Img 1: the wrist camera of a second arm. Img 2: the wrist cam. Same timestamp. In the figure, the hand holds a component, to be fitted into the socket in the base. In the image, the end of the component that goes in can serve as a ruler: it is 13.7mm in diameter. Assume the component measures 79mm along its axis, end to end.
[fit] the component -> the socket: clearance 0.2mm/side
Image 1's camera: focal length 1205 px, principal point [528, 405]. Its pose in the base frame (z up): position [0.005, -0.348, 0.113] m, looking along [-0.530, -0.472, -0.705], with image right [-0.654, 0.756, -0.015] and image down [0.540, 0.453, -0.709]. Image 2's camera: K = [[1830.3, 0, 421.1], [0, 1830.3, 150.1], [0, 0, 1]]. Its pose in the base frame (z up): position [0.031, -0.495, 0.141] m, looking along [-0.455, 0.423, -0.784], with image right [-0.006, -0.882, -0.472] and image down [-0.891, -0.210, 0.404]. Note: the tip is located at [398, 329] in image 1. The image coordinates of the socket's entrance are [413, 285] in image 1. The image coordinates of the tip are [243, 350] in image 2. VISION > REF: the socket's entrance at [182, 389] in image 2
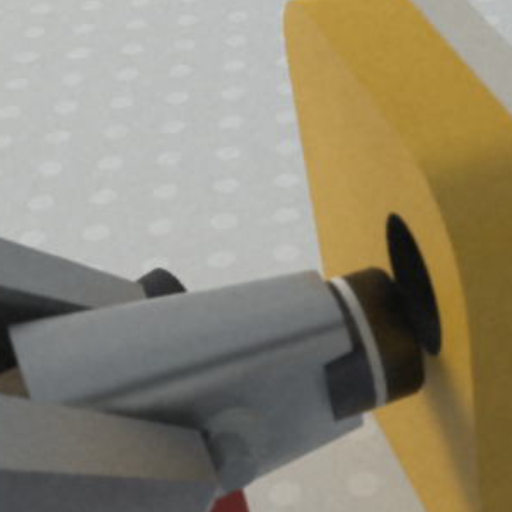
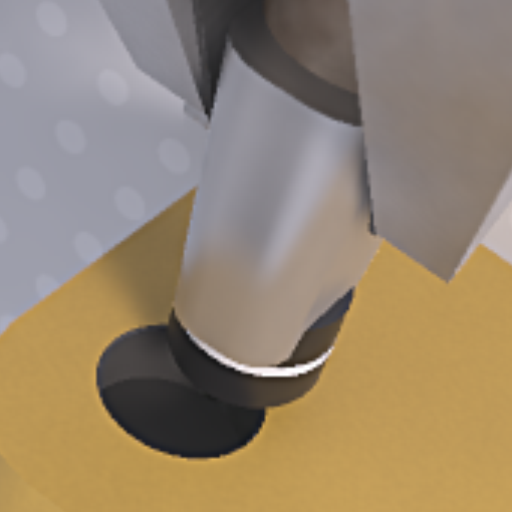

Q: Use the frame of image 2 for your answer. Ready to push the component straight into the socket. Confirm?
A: No. Shift the component 3.4 mm left and 5.4 mm to the near side. Then guide it straight in.
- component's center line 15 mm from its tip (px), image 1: [256, 377]
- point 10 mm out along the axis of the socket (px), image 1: [314, 315]
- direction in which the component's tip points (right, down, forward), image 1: [0.89, -0.33, 0.31]
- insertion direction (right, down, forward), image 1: [0.90, -0.31, 0.30]
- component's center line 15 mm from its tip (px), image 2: [293, 222]
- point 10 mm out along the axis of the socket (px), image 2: [216, 307]
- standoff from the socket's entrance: 1.5 mm
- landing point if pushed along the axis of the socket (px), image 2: [238, 362]
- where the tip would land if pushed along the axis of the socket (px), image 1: [412, 324]
